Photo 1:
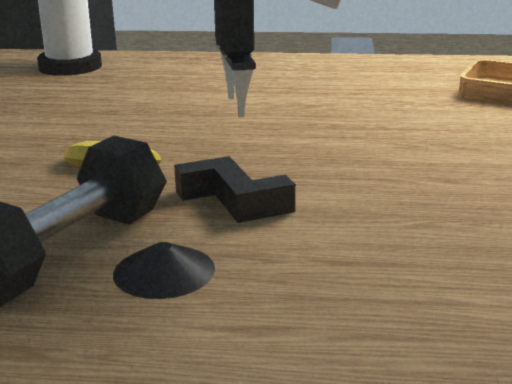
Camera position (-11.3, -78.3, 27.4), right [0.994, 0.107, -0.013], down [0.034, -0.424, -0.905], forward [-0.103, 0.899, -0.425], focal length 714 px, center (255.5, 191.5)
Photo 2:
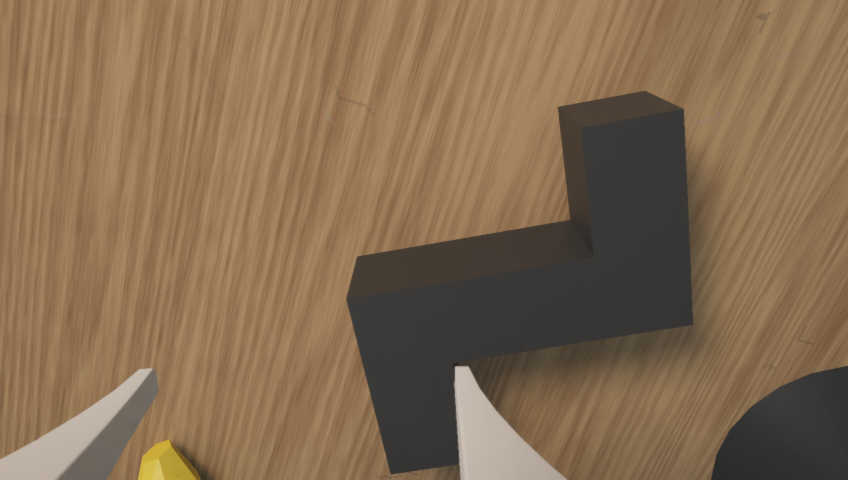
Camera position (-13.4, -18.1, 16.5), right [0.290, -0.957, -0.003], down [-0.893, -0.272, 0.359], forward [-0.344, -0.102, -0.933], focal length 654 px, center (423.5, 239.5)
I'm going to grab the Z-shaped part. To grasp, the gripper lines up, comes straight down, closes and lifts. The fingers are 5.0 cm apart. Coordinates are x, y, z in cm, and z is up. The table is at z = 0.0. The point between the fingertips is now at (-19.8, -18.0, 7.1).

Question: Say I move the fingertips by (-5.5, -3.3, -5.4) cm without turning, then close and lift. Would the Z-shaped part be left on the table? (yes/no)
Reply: yes

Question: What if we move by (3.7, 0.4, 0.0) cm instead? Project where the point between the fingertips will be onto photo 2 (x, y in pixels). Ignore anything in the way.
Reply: (334, 167)
